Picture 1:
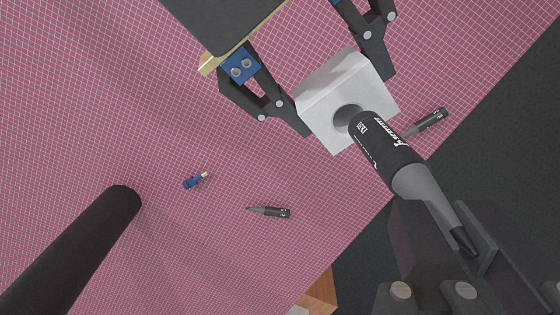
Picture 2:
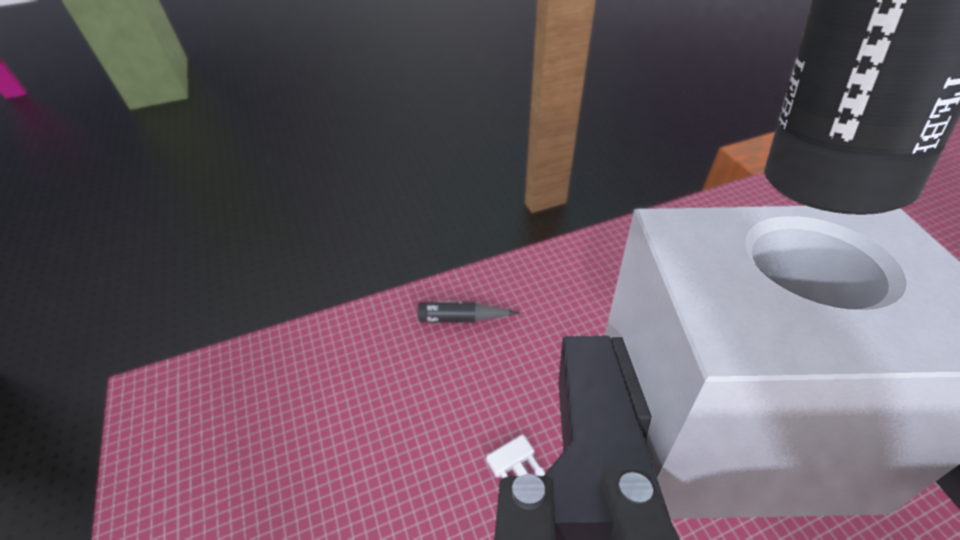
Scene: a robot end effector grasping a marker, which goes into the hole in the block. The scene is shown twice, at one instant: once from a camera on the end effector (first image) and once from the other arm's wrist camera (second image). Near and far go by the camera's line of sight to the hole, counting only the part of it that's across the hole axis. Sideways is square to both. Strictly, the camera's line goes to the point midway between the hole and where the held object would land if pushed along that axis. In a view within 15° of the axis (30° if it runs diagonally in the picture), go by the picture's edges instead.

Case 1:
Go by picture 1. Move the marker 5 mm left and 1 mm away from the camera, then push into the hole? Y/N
No. Swing the marker's back end 5° left and 4° towards the camera, pivoting on its leading end. Then make that move, and slide it straight in.
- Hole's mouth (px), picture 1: (349, 120)
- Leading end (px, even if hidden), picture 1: (363, 125)
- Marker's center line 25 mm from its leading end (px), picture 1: (383, 148)
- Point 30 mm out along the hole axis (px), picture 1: (364, 145)
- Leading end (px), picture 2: (835, 184)
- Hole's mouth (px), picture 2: (821, 258)
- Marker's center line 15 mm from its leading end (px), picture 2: (878, 74)
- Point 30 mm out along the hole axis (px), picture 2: (934, 70)
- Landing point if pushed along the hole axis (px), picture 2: (792, 262)
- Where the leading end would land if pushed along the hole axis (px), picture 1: (356, 114)
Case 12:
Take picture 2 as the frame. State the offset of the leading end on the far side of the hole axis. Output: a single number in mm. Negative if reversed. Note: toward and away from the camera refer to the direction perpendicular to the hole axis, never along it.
-4
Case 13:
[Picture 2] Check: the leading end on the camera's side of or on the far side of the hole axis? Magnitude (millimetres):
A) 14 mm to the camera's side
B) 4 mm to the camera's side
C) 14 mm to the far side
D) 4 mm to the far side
B
